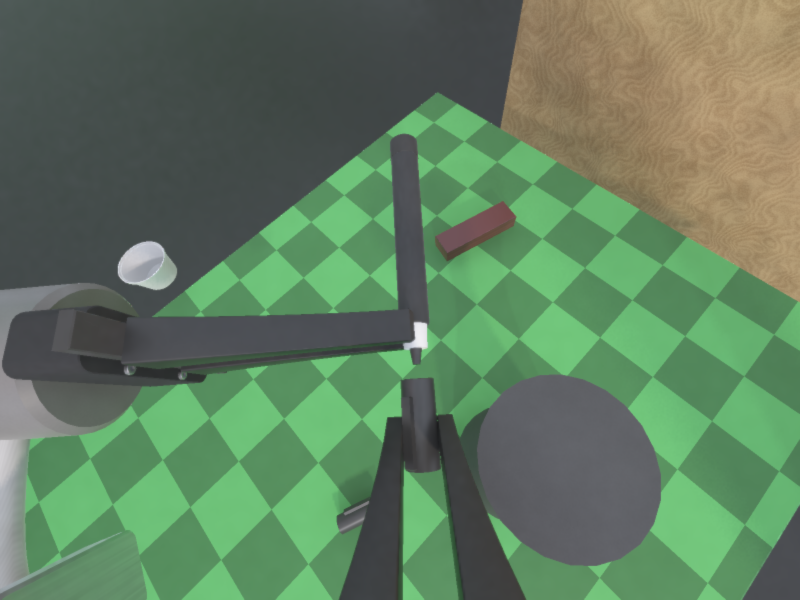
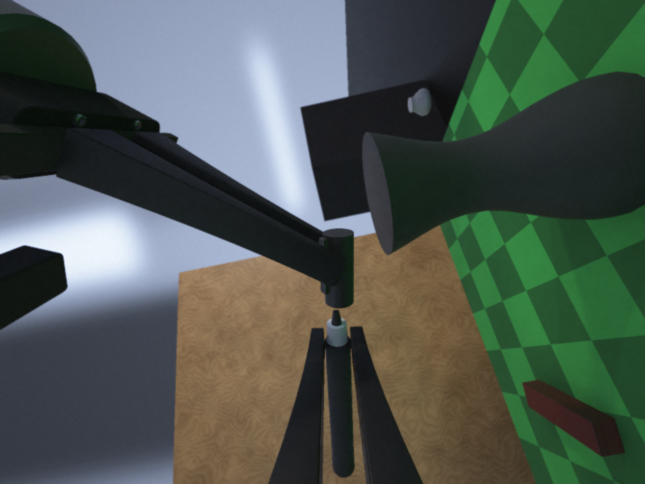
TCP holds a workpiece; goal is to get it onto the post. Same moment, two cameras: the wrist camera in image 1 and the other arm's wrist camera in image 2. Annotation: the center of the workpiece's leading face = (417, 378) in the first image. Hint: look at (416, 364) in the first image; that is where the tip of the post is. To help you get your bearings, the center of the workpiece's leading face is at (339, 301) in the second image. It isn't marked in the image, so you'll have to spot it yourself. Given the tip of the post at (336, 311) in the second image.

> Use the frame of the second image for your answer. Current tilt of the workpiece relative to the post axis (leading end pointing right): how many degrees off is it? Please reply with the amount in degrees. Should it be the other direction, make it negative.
-1
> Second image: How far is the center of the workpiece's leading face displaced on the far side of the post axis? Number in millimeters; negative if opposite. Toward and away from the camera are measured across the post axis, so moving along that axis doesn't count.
-0.2
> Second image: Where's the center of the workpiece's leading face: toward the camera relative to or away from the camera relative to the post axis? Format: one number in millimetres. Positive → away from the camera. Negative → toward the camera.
-0.2
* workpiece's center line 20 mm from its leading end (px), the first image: (420, 426)
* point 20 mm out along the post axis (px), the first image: (419, 412)
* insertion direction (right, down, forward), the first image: [-0.05, -0.96, 0.27]
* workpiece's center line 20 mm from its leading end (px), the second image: (338, 264)
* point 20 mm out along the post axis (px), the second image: (334, 276)
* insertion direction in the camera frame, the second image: [0.06, 0.94, 0.32]
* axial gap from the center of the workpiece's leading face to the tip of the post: 6.1 mm
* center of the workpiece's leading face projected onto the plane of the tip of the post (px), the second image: (339, 311)
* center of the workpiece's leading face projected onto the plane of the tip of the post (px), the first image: (416, 364)
